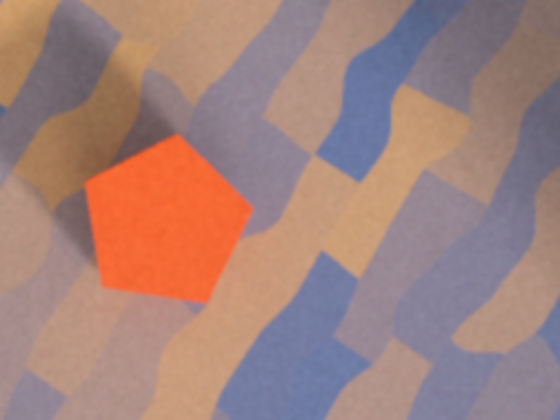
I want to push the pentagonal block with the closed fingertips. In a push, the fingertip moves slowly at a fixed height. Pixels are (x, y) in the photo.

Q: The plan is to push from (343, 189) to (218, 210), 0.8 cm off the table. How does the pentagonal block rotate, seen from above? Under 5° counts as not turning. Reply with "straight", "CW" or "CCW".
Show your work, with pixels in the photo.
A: In the photo, it goes mostly left.
The center of mass is at (160, 219).
The push's line passes through the center of mass.
Pushing left, through the center of mass, slides it with almost no turn.
Answer: straight
